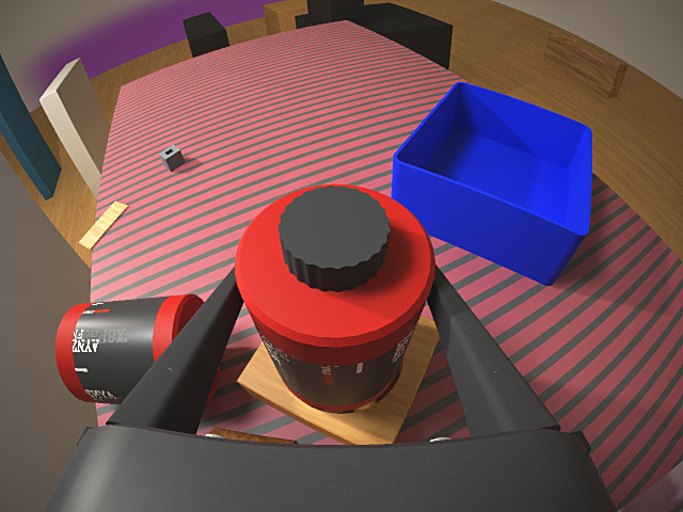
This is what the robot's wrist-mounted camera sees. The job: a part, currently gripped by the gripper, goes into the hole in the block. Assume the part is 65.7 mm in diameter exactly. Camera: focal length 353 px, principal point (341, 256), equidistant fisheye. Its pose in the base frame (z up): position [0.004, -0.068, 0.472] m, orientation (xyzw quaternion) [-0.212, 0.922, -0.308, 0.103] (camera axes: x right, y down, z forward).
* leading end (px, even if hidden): (337, 352)
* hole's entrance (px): (341, 353)
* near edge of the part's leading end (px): (346, 407)
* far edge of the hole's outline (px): (332, 300)
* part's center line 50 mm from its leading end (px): (336, 307)
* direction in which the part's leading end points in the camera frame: [0.00, 0.60, 0.80]
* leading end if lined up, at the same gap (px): (340, 350)
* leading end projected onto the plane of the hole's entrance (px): (337, 354)
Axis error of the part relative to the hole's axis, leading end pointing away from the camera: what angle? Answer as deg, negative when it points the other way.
1.1
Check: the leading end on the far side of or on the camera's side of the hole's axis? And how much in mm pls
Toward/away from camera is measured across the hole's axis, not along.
camera's side, 0.4 mm
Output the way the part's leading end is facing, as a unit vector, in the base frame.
[0.06, 0.02, -1.00]
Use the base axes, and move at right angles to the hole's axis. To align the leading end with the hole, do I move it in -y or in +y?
-y
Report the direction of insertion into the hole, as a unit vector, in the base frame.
[0.00, 0.00, -1.00]
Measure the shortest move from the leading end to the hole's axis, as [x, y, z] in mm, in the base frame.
[-1.4, -1.5, 0.0]
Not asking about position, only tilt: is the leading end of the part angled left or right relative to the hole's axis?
left
